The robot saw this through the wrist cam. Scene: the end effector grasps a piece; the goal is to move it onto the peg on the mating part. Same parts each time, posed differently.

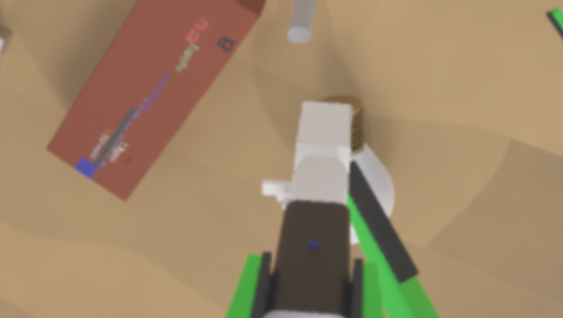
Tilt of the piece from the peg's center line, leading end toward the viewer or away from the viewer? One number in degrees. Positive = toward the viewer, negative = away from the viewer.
0
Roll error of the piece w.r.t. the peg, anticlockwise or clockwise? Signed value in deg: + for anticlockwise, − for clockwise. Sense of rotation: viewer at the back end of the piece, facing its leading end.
0
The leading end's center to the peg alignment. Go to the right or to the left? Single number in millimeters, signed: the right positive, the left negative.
-8.6
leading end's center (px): (325, 120)

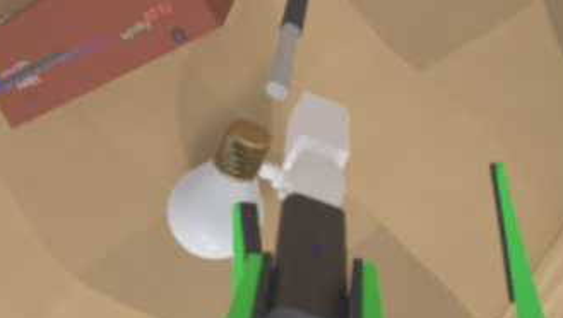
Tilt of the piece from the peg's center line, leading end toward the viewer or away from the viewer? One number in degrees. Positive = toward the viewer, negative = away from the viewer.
1
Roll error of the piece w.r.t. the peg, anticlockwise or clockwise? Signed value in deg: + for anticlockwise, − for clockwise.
7
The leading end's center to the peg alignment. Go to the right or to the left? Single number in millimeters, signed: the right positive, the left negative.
-10.1
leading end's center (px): (317, 115)

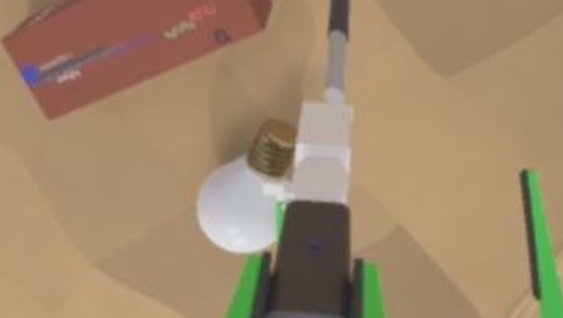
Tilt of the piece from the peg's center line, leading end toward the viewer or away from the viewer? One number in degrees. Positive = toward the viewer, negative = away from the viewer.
0
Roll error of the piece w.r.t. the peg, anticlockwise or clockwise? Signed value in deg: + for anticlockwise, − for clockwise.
30
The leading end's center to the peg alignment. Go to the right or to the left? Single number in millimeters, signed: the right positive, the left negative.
1.5
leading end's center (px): (325, 120)

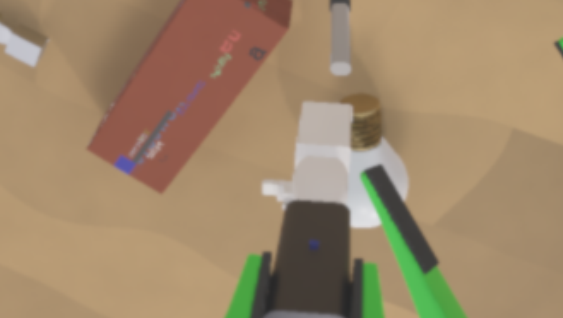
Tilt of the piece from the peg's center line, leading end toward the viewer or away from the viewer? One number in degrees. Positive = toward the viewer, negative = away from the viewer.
-4
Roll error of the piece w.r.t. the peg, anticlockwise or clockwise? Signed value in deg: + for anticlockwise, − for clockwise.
0
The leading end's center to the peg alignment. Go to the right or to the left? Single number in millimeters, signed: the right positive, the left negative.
3.5
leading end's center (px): (325, 120)

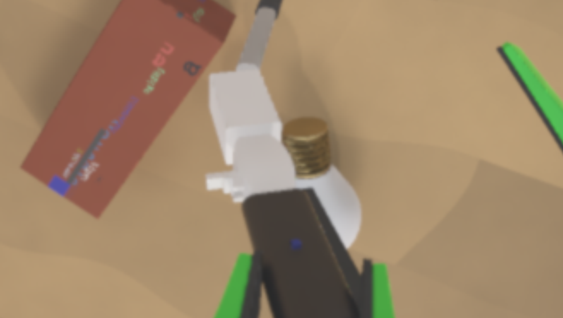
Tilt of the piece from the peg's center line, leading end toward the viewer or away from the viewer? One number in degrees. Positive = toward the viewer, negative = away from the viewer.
3
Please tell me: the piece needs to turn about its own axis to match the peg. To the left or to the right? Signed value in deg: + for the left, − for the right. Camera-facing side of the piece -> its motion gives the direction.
0
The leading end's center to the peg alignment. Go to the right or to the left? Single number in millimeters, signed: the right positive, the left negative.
1.5
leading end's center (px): (234, 88)
